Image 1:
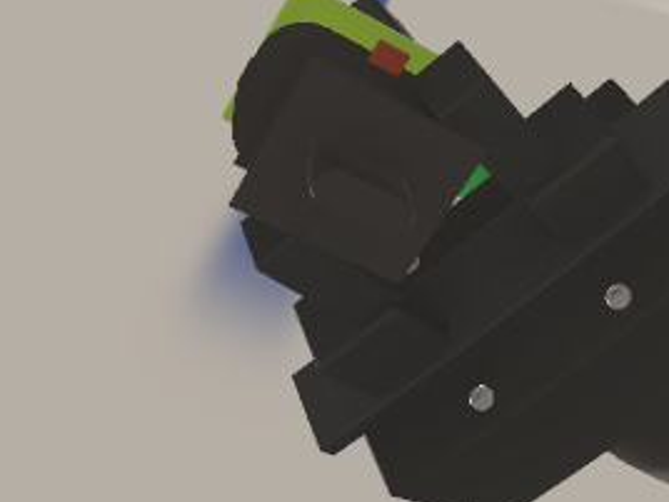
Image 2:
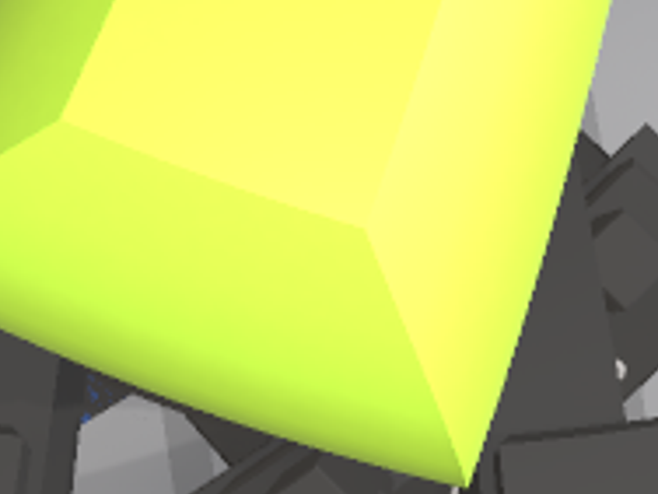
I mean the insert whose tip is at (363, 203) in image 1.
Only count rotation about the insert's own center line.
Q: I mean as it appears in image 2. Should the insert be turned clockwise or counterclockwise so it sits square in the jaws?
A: counterclockwise
